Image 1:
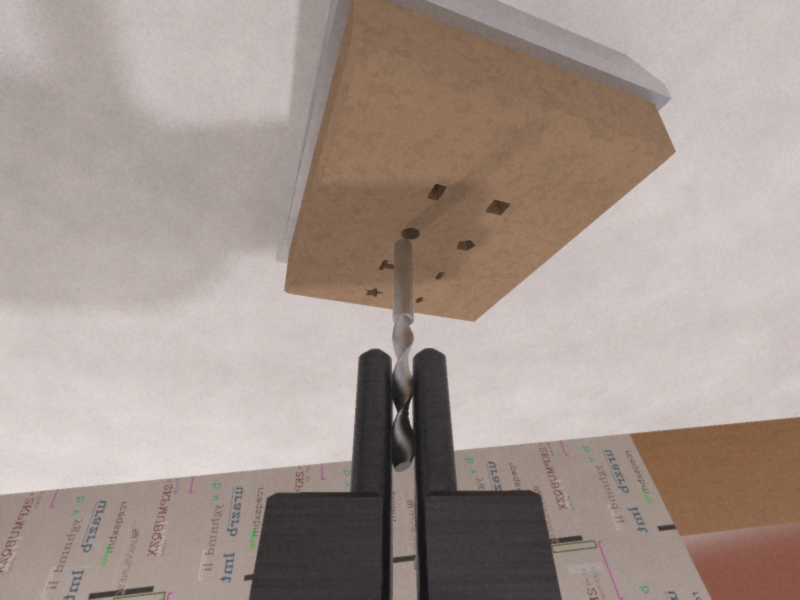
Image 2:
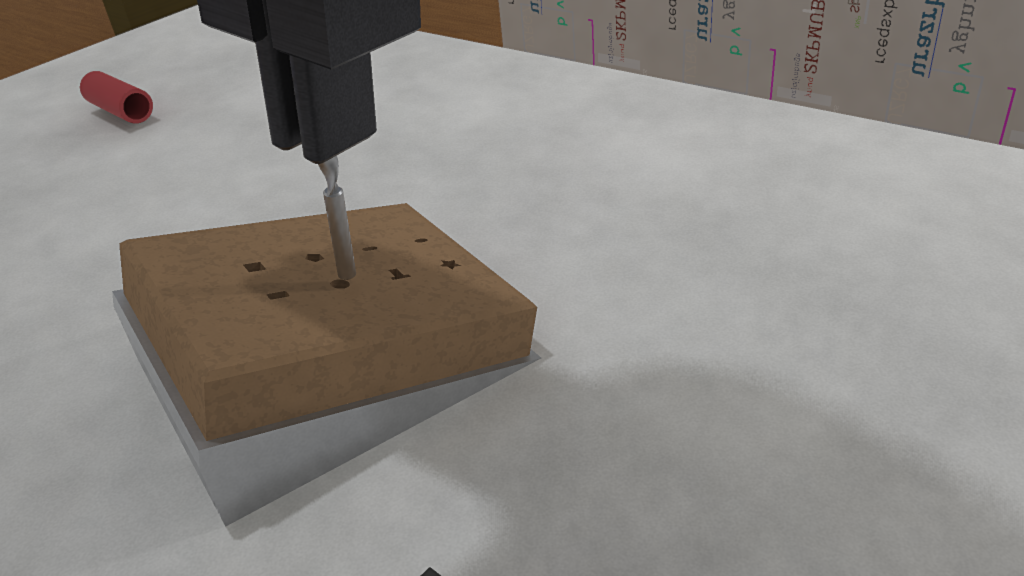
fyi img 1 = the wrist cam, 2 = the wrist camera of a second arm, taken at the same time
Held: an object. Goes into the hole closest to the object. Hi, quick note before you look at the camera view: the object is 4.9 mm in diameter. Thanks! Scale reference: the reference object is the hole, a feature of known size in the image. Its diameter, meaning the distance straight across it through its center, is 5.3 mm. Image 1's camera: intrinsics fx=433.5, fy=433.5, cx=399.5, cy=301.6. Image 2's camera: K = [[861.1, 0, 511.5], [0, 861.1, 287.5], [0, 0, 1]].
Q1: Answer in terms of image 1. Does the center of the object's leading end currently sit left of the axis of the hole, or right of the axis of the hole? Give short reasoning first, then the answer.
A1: Leading end at (403, 244), hole at (410, 233)
Gap along the axis ≈ 3.3 mm
Pushed straight in, it lands at (403, 235)
Its miss has a component of 7.4 px left
Scale that way ≈ 3.62 px/mm
Offset = 7.4 / 3.62 = 2.0 mm
Final answer: left
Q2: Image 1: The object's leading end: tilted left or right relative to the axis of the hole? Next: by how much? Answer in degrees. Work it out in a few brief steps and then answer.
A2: Leading end at (403, 244)
50 mm back along its center line: (403, 408)
If it were straight, that would be at (408, 432)
The difference has a component of 3.7 px left
At about 4.84 px/mm, that's 3.7 / 4.84 = 0.8 mm
Its back end leans asin(0.8 / 50) = 1° that way, so its leading end points right
Final answer: right, 1°
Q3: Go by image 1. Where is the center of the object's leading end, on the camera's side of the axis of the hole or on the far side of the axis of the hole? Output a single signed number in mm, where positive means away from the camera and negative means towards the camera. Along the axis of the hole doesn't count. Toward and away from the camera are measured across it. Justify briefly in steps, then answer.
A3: Image 1: leading end at (403, 244), hole at (410, 233)
Image 2: leading end at (347, 275), hole at (340, 284)
Let g be the gap along the axis, d the offset away from image 1's camera, and s the offset to the right in image 1
s ≈ -2.0 mm
In image 1 it looks 2.9 mm out along the axis: 0.8 g + 0.6 d + 0.01 s = 2.9
In image 2 it looks 1.8 mm across the axis (right is positive): 0.67 d - 0.74 s = 1.8
Solving: g = 3.3 mm, d = 0.5 mm
Final answer: 0.5
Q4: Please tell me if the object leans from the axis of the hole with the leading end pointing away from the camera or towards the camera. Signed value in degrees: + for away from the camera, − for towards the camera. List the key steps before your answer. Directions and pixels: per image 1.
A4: If it were straight, the object would be seen about 54° from end-on
It's seen about 39° from end-on
Its back end leans 54 - 39 = 15° towards the camera, so its leading end points away from the camera
Final answer: 15
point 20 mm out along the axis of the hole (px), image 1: (412, 297)
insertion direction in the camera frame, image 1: [-0.02, -0.88, 0.47]
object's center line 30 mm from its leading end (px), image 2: (331, 181)
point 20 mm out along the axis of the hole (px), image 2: (343, 216)
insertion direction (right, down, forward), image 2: [-0.13, 0.88, 0.46]
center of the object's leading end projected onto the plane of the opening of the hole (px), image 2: (346, 286)
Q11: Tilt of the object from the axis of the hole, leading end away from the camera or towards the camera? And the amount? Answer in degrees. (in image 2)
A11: away, 12°
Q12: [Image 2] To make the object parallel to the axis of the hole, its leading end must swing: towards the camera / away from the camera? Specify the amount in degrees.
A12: towards, 12°
